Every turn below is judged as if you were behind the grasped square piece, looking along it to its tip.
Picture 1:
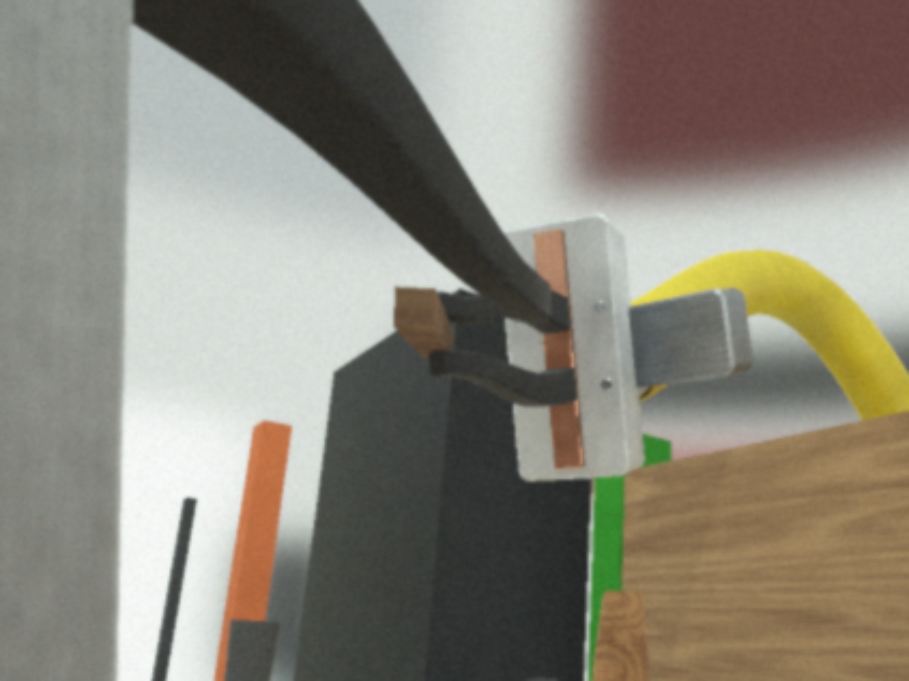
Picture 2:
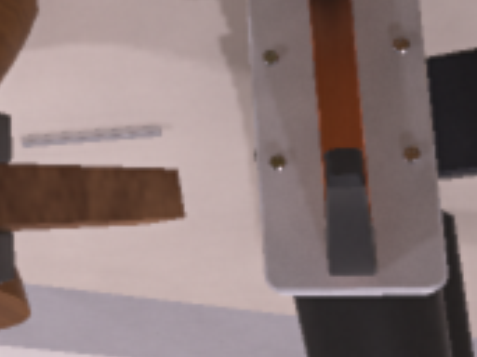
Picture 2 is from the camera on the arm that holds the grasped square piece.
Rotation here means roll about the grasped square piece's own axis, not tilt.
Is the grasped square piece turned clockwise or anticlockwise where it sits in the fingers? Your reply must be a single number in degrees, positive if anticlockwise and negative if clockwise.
8.2
